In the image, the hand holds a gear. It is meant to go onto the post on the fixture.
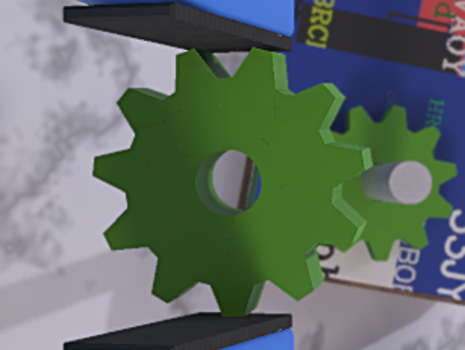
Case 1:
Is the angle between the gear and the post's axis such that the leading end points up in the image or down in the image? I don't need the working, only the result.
up
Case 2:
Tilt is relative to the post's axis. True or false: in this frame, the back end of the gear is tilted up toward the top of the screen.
False
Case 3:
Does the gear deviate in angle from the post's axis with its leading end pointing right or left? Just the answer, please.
right
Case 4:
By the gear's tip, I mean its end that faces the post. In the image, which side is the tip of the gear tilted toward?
Right
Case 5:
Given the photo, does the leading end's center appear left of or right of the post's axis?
left
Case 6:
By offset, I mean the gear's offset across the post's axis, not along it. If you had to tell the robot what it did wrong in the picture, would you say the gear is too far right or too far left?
I'd say it's too far left.
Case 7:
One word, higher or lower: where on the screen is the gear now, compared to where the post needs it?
higher
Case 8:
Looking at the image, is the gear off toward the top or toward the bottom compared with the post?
It's off toward the top of the image.
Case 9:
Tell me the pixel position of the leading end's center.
[243, 178]
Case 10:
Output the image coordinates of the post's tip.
[410, 182]
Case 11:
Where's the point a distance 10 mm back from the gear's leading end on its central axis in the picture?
[229, 182]
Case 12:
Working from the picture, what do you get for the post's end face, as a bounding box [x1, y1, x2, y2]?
[389, 161, 431, 204]
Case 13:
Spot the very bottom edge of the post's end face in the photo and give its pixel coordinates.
[410, 204]
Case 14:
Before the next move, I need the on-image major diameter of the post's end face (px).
43 px
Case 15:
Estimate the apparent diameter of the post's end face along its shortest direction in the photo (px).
42 px
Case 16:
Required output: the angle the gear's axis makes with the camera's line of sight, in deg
12°
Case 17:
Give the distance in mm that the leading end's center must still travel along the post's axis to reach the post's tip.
Hard to tell when looking along the axis: roughly 67 to 96 mm. A look from the side would help.
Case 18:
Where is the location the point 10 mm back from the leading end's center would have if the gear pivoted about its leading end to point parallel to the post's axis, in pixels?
[245, 178]
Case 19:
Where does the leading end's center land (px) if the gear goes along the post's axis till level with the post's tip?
[235, 179]
